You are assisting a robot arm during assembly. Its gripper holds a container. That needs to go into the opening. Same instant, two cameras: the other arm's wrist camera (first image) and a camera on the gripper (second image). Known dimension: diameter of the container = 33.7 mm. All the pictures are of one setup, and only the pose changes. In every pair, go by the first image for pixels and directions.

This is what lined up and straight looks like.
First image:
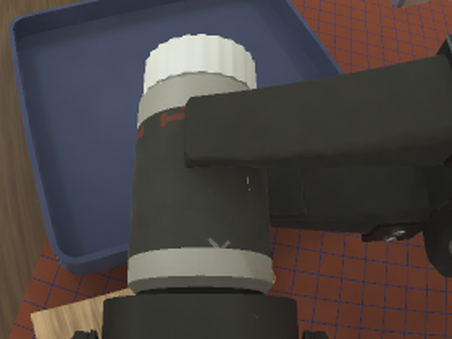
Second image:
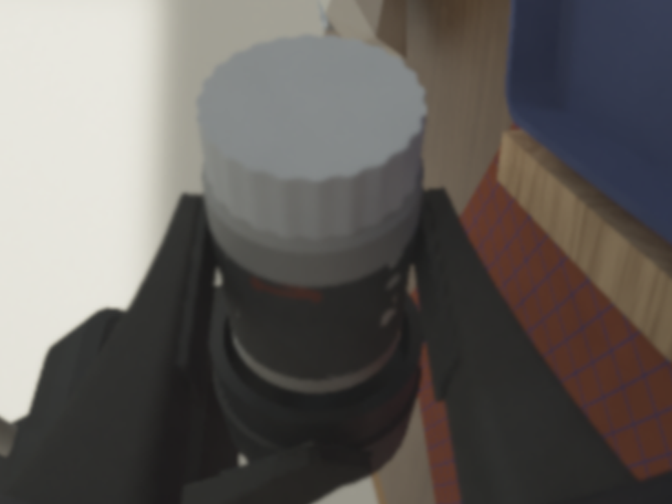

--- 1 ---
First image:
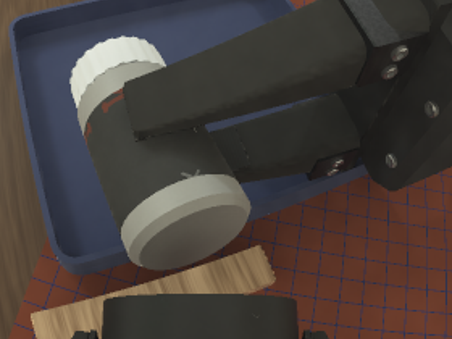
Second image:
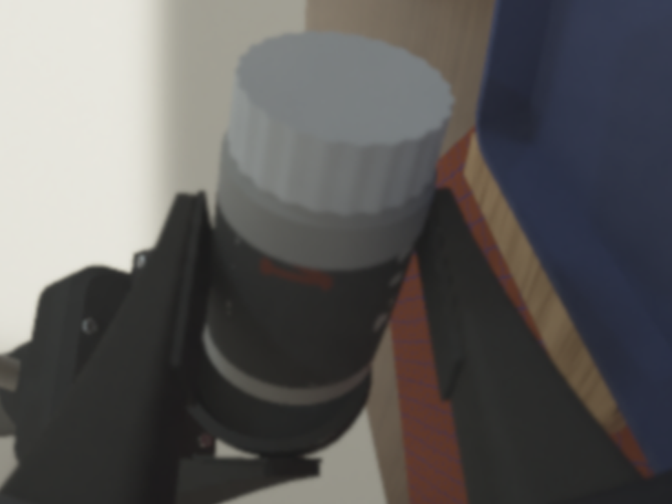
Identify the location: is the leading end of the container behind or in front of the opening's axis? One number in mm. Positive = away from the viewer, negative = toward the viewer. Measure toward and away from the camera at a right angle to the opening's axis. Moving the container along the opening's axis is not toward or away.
+4.8
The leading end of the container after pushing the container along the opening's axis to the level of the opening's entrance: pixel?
(194, 309)
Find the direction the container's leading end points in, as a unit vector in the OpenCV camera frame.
[0.41, 0.65, -0.64]
